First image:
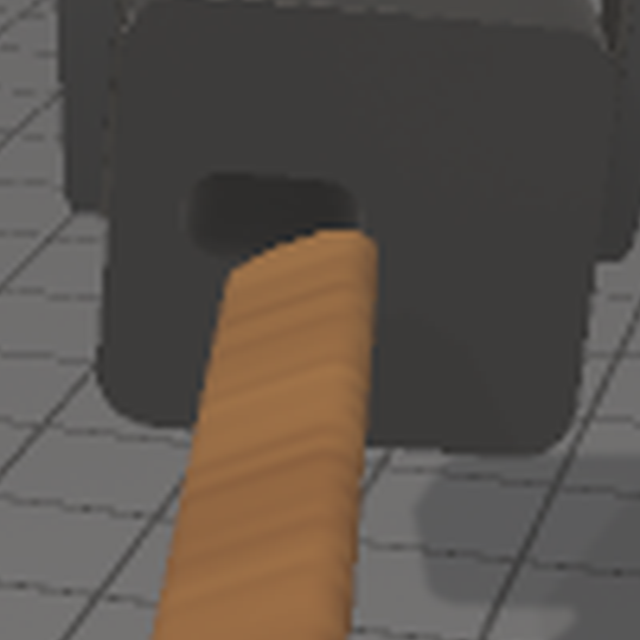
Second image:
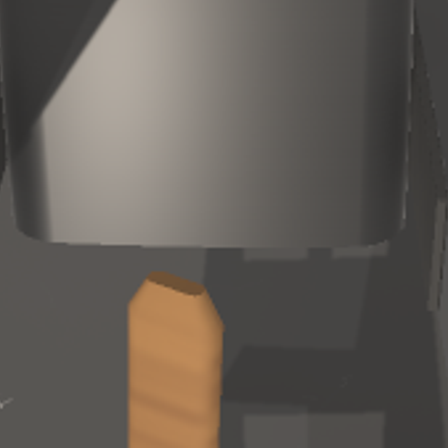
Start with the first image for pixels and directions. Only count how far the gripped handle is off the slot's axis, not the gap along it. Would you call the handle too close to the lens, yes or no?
Yes

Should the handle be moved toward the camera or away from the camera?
away from the camera

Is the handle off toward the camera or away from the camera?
toward the camera

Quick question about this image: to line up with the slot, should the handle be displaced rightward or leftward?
It should be displaced leftward.

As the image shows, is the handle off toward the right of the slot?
Yes

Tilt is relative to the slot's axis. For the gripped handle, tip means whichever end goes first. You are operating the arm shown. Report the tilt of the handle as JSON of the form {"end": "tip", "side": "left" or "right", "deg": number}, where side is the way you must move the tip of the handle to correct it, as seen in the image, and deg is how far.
{"end": "tip", "side": "left", "deg": 3}

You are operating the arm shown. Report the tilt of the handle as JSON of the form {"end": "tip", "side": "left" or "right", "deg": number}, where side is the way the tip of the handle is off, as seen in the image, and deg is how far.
{"end": "tip", "side": "right", "deg": 3}

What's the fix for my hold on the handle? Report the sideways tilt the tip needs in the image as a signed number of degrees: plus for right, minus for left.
-3°

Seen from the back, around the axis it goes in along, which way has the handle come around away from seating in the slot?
Counterclockwise

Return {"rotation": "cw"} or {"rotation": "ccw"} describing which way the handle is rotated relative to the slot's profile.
{"rotation": "ccw"}
